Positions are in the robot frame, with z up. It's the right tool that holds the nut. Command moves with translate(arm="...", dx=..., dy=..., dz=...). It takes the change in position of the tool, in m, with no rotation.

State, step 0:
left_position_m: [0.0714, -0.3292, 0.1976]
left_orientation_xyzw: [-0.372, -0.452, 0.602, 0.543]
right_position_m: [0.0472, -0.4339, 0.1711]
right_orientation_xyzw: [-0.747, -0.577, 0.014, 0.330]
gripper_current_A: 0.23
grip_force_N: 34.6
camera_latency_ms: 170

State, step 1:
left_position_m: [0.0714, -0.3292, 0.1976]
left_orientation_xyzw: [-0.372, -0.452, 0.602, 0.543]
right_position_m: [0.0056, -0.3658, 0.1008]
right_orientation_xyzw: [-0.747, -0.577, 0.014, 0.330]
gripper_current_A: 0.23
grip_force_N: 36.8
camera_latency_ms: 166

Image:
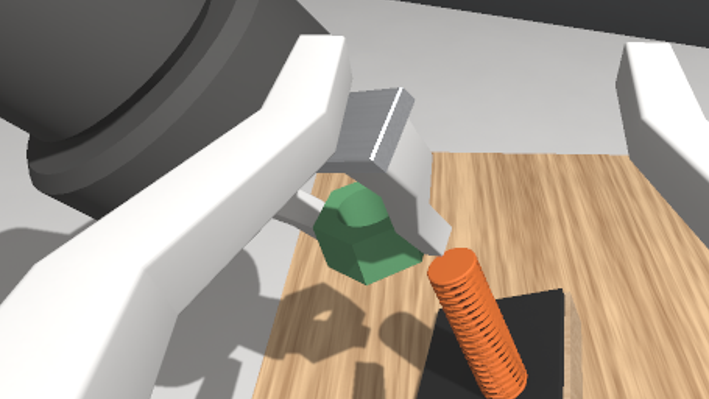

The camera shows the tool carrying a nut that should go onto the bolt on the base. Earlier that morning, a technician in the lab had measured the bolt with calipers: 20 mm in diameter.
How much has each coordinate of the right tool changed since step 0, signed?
[-0.0416, 0.0681, -0.0703]
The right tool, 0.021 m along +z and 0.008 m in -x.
translate(arm="right", dx=-0.0080, dy=0.0000, dz=0.0210)
